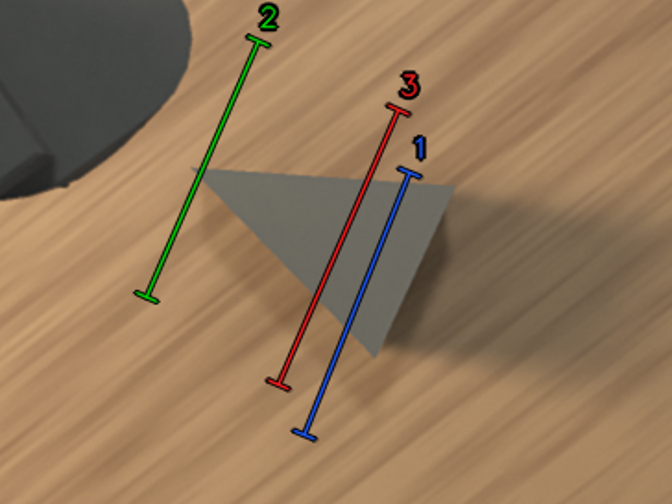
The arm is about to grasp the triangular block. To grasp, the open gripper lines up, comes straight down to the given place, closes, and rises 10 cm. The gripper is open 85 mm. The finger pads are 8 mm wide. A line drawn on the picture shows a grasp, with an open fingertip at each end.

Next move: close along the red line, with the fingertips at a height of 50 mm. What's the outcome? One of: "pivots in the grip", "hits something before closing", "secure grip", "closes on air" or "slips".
closes on air
